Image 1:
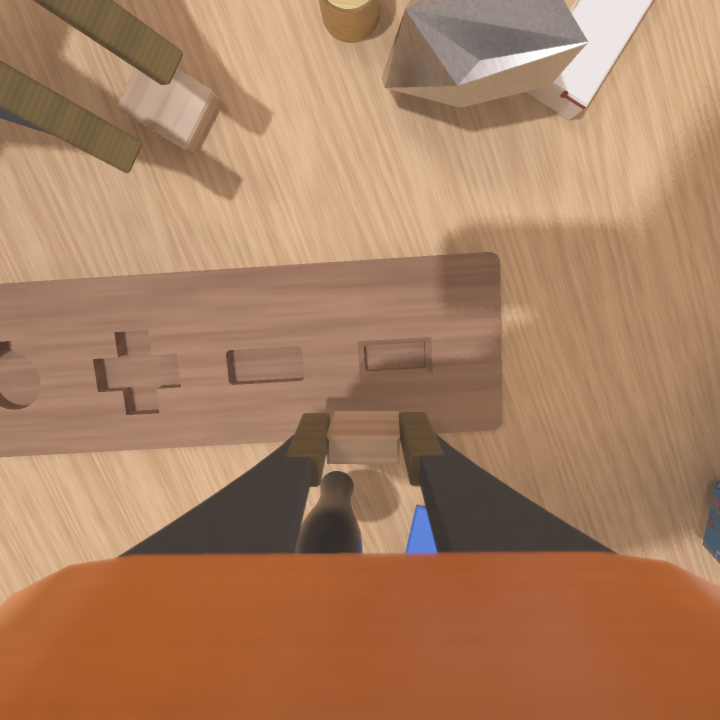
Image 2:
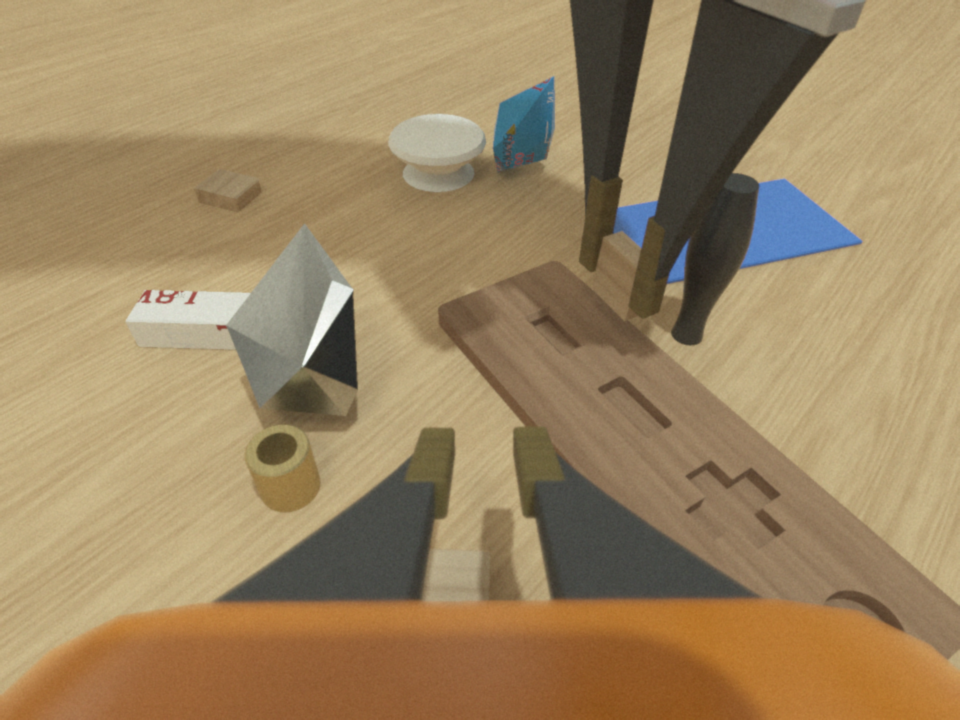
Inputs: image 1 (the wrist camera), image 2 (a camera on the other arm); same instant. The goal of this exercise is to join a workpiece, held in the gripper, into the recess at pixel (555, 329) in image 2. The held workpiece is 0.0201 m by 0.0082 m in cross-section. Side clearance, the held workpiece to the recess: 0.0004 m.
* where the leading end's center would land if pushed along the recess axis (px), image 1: (366, 410)
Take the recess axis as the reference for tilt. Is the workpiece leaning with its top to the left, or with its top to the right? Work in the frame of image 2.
Top to the right
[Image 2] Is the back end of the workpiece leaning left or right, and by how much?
Right, 2°
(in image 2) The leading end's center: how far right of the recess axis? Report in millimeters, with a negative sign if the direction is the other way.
20.3
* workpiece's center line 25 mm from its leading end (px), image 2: (631, 248)
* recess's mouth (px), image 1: (395, 358)
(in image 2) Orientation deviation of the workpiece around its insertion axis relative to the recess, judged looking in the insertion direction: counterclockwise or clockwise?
clockwise
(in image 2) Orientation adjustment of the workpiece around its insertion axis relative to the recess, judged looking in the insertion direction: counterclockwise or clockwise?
counterclockwise
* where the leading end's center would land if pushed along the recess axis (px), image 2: (610, 329)
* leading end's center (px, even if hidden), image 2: (616, 302)
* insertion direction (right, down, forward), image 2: [-0.01, 0.69, 0.72]
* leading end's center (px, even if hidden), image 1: (366, 422)
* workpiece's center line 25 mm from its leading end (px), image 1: (362, 451)
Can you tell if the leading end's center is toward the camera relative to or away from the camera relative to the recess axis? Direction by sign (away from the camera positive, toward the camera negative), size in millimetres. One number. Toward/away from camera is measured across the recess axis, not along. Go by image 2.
5.4
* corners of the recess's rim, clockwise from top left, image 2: (530, 318), (549, 310), (582, 341), (563, 350)
